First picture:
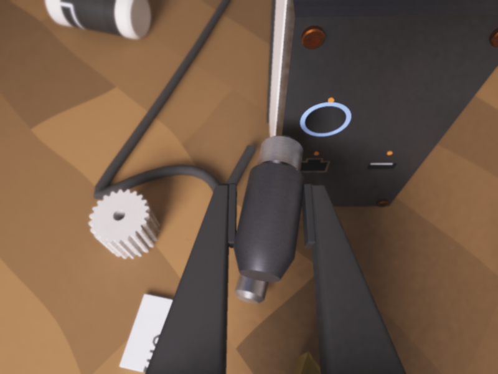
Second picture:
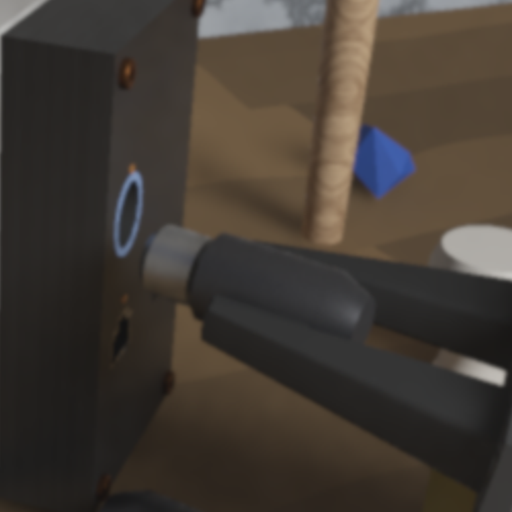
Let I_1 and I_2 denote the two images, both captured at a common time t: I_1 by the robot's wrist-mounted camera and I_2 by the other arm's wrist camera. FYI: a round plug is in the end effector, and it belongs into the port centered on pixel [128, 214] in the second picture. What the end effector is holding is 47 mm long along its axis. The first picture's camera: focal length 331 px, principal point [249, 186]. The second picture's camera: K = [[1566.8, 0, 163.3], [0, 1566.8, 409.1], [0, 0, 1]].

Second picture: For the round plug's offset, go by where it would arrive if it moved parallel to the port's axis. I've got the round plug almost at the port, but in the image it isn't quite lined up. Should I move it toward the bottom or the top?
top
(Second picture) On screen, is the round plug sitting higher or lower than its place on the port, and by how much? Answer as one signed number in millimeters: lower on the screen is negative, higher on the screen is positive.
-7.6 mm
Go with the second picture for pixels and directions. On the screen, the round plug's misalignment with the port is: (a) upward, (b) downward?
(b) downward
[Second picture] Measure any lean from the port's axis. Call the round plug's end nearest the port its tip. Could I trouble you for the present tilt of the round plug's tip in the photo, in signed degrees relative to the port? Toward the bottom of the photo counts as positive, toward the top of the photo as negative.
-7°
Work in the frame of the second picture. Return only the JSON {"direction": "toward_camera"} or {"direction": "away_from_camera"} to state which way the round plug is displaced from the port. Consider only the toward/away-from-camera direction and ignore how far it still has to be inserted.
{"direction": "toward_camera"}
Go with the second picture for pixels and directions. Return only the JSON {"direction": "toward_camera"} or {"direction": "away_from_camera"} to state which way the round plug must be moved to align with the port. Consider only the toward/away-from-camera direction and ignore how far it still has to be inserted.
{"direction": "away_from_camera"}
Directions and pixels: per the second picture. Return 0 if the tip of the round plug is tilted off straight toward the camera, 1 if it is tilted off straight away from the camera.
1
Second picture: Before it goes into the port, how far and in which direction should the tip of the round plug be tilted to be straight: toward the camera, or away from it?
9° toward the camera
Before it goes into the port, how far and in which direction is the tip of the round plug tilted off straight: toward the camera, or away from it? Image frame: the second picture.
9° away from the camera
